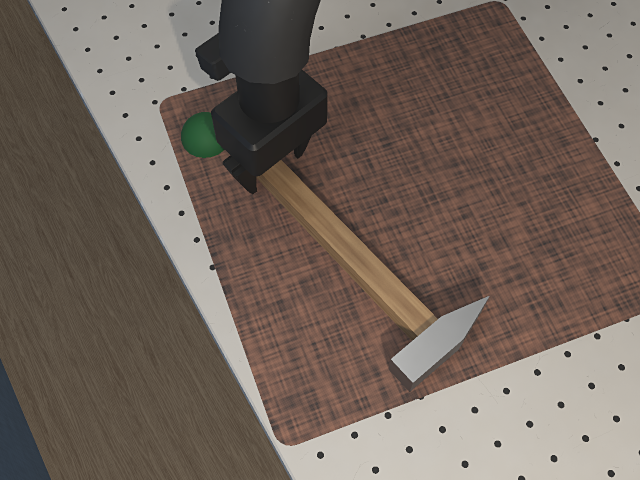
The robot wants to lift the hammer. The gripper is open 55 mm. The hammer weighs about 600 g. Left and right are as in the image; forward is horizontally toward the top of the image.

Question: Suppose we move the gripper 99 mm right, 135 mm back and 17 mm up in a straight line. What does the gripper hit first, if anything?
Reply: Nothing
